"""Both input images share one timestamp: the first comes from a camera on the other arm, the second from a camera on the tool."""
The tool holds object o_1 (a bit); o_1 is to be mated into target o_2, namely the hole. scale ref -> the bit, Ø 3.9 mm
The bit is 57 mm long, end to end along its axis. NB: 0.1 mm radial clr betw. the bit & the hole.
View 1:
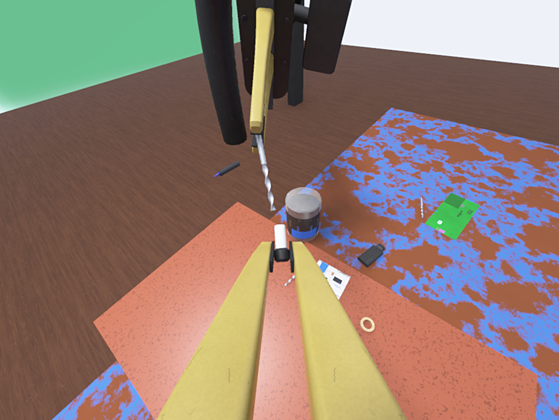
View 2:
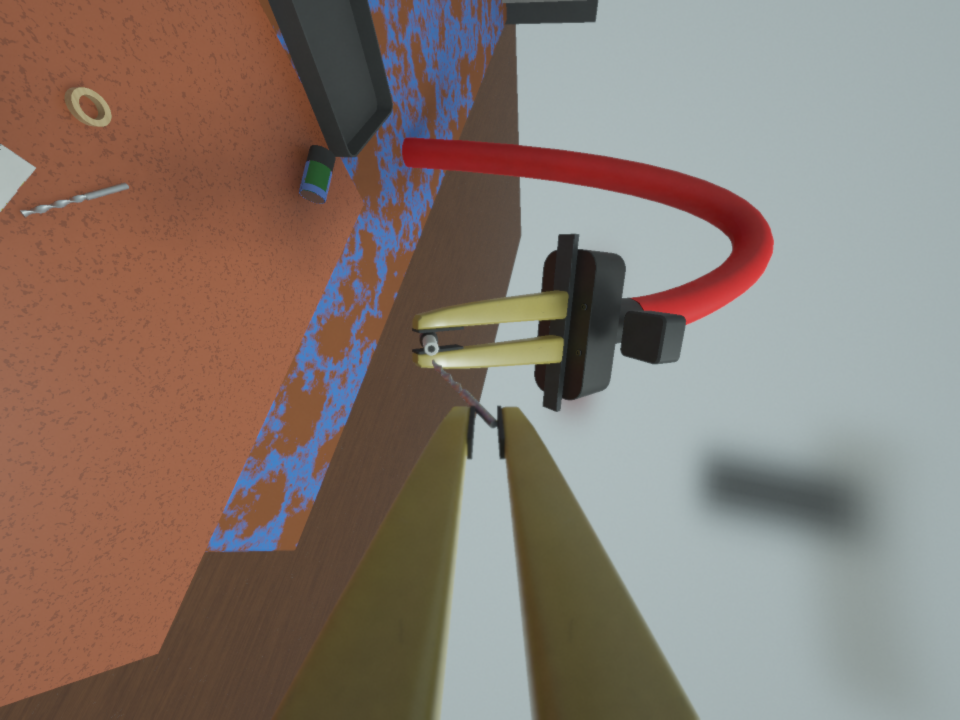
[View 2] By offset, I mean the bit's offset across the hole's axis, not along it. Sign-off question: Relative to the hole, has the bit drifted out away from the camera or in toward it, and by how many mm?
Out away from the camera, 3.7 mm

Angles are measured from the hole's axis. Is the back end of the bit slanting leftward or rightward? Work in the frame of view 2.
It slants rightward.

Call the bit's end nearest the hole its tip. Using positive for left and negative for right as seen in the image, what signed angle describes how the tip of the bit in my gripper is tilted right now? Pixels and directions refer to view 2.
16°

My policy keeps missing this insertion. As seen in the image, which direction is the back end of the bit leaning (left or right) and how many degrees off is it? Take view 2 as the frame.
Right, 16 degrees

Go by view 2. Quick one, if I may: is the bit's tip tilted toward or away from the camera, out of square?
Toward

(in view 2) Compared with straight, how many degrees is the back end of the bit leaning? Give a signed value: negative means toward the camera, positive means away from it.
+12°

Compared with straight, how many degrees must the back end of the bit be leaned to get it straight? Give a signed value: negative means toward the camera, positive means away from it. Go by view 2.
-12°
